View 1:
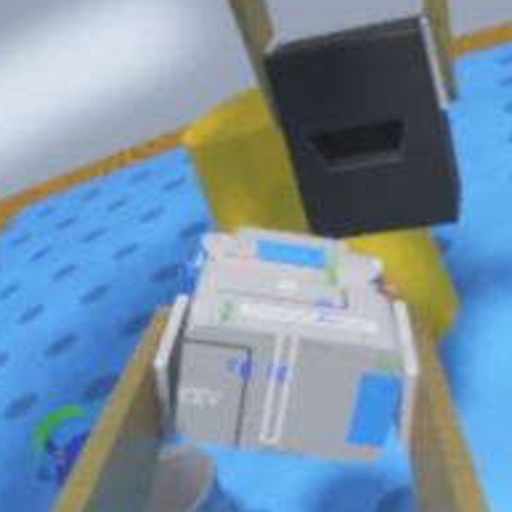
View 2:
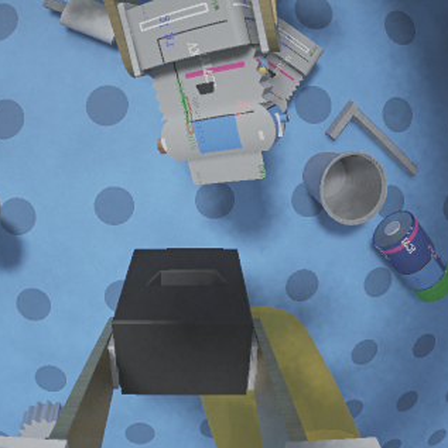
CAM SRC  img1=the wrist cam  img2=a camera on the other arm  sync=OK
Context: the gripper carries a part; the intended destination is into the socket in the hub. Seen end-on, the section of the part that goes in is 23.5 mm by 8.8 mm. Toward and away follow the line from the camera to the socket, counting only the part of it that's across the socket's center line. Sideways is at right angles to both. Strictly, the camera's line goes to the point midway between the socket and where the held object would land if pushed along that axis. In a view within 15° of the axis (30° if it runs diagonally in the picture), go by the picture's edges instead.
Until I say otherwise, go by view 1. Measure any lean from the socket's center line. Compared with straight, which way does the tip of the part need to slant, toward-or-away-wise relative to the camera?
Toward the camera
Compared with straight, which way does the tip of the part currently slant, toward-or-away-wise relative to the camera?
Away from the camera
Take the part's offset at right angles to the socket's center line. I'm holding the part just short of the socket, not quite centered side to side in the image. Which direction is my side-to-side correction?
Rightward.
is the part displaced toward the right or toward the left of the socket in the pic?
toward the left
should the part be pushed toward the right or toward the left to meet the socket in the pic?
toward the right
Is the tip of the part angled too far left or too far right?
Too far left
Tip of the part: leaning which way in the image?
Left
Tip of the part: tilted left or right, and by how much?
Left by 10.8°
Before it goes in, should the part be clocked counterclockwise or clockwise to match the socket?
counterclockwise
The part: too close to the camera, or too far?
Too far
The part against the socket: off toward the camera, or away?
away
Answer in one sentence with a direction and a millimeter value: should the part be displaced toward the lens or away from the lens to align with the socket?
It should be displaced 18.5 mm toward the lens.
